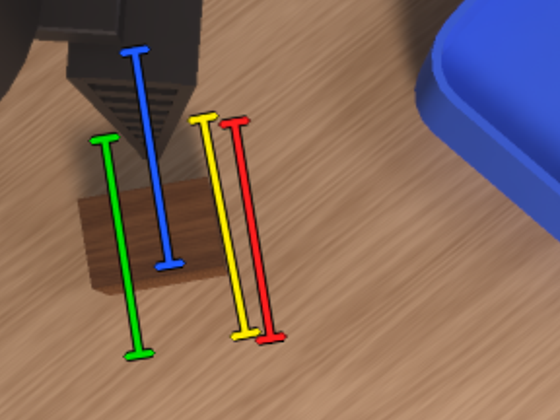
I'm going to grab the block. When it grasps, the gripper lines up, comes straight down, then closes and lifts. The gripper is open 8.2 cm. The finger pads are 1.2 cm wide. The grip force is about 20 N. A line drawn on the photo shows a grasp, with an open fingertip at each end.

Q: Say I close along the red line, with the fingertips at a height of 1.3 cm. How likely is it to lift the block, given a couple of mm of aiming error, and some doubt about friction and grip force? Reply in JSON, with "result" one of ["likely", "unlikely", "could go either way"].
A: {"result": "unlikely"}
